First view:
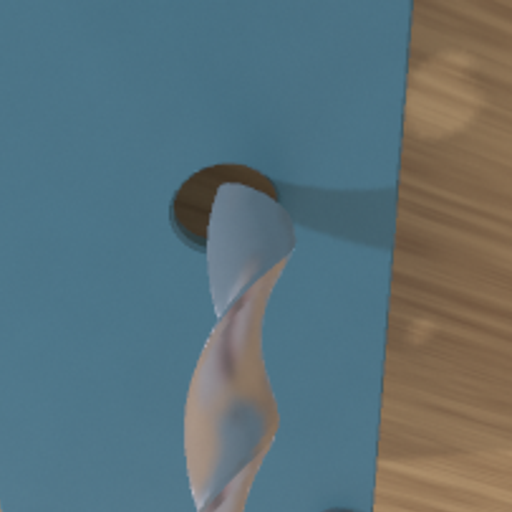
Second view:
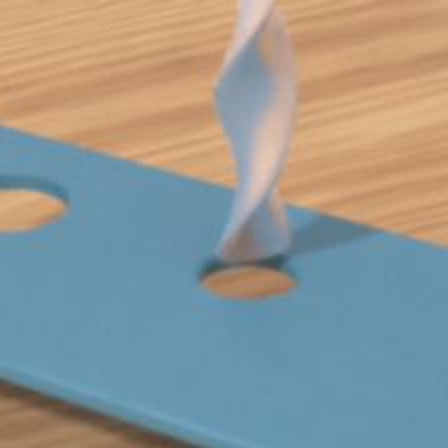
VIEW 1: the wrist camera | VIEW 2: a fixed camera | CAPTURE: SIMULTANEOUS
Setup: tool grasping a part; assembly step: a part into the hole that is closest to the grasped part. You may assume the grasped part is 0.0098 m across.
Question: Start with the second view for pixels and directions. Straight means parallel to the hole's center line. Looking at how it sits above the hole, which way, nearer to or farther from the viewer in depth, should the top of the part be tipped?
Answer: Away from the viewer
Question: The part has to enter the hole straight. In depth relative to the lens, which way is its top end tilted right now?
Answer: Toward the lens
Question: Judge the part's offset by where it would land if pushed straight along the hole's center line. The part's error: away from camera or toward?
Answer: Away from the camera.
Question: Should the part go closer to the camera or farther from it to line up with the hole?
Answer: Closer
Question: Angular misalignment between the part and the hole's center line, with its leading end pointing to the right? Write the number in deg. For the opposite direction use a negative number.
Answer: 0
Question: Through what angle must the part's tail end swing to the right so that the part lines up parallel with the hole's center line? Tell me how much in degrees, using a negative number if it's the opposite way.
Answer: 0
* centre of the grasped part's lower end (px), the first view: [255, 207]
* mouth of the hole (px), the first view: [225, 210]
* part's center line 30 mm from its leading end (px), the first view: [231, 424]
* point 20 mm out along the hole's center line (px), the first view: [235, 338]
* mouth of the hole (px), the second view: [248, 273]
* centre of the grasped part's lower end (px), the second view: [253, 248]
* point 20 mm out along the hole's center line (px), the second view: [251, 121]
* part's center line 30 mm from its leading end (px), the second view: [256, 36]
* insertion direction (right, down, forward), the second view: [0.05, 0.83, 0.56]
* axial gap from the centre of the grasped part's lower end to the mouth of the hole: 2 mm
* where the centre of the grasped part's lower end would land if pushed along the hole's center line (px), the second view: [253, 260]
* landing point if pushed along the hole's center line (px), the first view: [254, 197]
